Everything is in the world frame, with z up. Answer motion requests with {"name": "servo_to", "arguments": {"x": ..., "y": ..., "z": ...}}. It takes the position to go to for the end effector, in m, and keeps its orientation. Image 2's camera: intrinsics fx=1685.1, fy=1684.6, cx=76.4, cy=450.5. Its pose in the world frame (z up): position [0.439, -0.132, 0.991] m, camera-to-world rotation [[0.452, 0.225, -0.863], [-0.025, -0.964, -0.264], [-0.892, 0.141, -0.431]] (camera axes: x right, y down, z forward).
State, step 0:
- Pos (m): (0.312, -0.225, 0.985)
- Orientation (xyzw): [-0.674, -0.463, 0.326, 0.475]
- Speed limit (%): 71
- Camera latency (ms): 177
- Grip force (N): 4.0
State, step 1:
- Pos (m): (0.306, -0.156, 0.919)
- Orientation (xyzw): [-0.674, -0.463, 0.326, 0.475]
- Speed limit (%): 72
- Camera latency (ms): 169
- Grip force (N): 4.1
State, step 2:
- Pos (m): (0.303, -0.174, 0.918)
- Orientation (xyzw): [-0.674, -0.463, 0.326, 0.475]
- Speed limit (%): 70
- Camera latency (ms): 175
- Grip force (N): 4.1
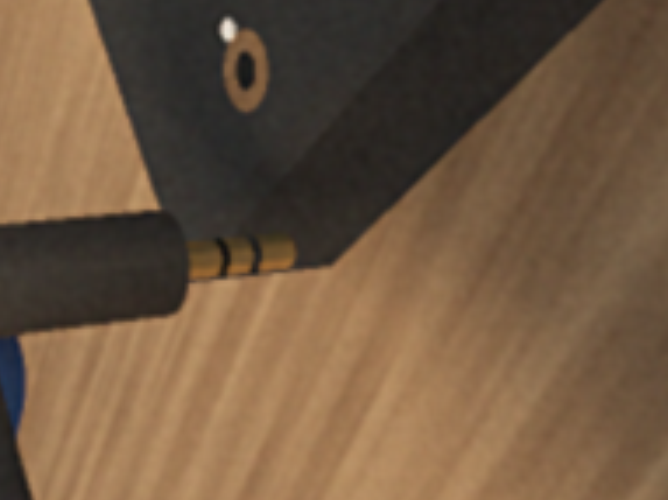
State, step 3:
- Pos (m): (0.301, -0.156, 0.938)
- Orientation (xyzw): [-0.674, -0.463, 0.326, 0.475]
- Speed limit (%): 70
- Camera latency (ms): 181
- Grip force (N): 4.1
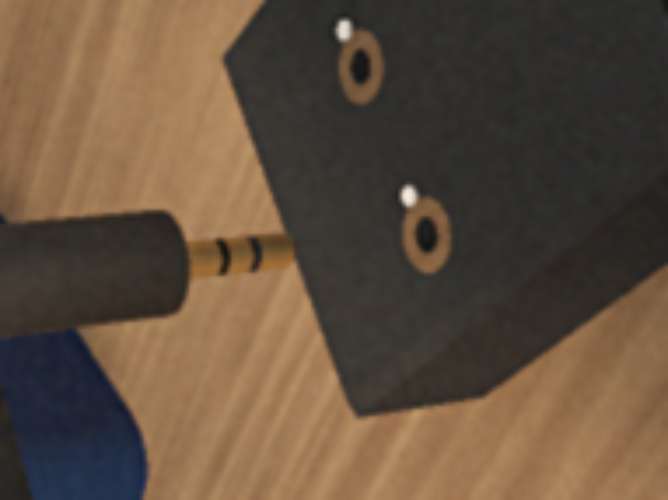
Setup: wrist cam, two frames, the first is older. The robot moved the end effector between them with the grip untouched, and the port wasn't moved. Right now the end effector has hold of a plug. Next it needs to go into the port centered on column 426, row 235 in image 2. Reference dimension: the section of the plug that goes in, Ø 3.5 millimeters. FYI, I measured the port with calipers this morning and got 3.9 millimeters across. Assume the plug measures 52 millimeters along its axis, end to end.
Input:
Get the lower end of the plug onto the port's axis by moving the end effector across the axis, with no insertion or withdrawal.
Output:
{"name": "servo_to", "arguments": {"x": 0.295, "y": -0.157, "z": 0.938}}
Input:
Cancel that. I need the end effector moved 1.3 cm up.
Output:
{"name": "servo_to", "arguments": {"x": 0.301, "y": -0.156, "z": 0.951}}
